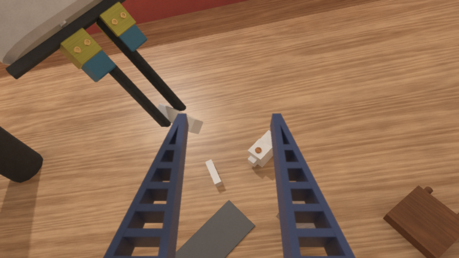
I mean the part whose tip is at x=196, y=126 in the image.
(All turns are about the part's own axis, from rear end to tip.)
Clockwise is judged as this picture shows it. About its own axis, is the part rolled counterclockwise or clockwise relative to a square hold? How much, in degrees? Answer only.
counterclockwise, 31.2 degrees
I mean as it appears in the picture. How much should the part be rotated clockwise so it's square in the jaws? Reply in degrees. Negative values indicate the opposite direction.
31.2
